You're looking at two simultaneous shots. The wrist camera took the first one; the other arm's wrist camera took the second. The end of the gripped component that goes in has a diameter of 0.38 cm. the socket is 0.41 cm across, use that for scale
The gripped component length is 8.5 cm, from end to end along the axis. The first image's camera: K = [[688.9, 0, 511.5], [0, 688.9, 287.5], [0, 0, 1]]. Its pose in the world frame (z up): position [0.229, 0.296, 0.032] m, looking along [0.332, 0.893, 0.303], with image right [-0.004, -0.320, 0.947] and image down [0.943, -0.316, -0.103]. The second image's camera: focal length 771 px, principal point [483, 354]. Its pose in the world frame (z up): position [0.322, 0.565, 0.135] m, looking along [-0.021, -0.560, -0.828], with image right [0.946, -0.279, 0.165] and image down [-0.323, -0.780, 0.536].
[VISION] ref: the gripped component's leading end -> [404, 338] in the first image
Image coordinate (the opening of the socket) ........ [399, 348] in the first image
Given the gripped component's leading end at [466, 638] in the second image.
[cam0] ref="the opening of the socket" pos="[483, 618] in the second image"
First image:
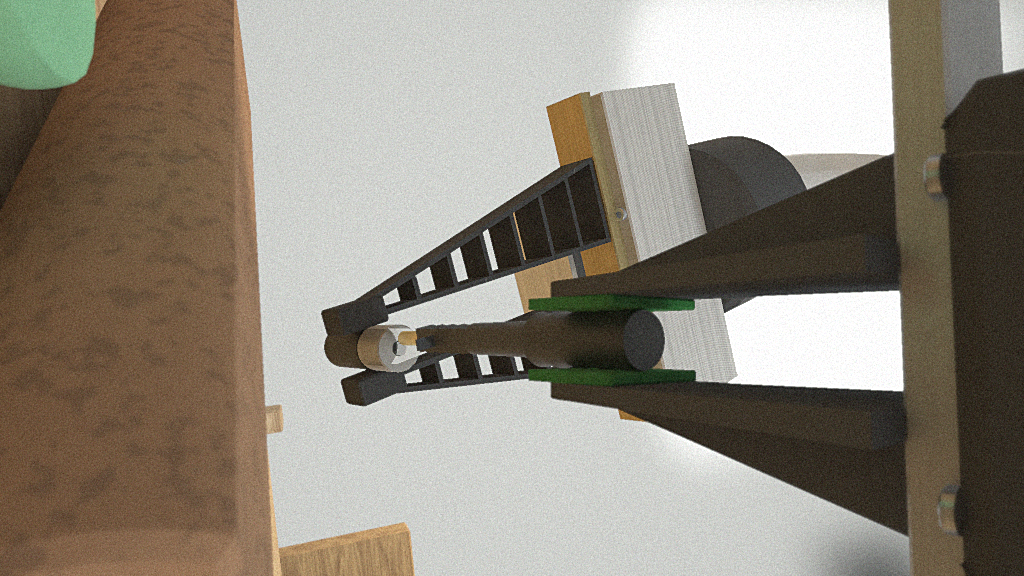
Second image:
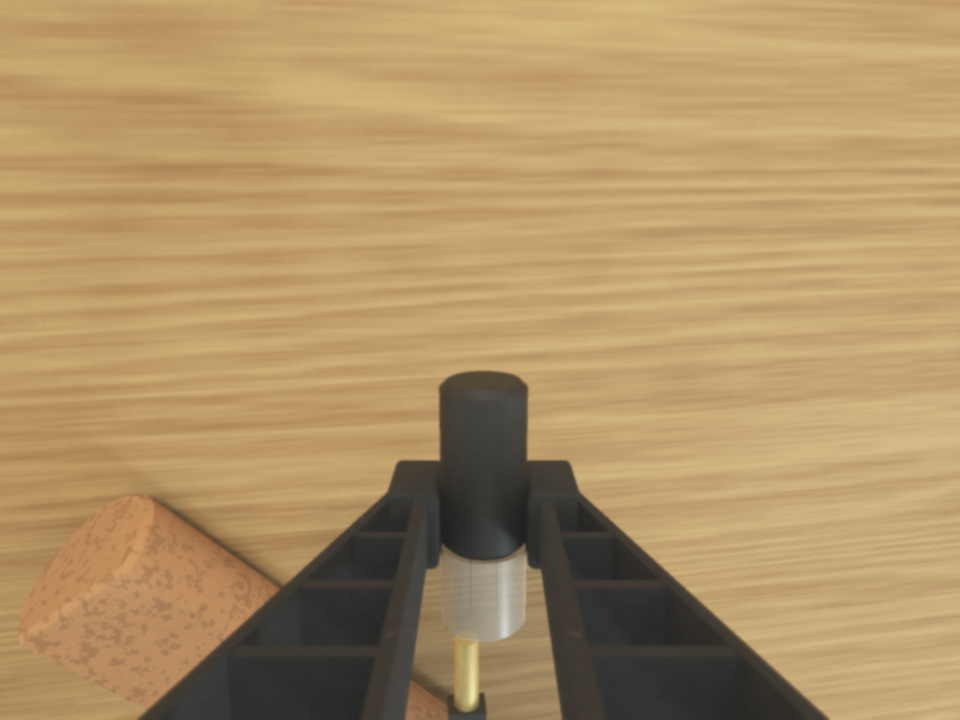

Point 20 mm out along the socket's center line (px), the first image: [437, 349]
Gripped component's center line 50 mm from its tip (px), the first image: [517, 339]
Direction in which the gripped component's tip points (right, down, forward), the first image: [-0.60, 0.05, 0.80]
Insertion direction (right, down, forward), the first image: [-0.60, 0.05, 0.80]
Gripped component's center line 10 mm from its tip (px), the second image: [466, 694]
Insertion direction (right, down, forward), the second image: [0.00, -0.97, -0.23]
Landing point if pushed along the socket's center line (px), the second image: [466, 620]
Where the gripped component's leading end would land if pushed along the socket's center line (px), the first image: [398, 338]
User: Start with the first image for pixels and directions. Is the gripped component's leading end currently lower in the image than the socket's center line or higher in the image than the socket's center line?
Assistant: Higher
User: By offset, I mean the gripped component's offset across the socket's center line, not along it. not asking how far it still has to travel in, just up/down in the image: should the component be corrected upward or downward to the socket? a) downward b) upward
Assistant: a
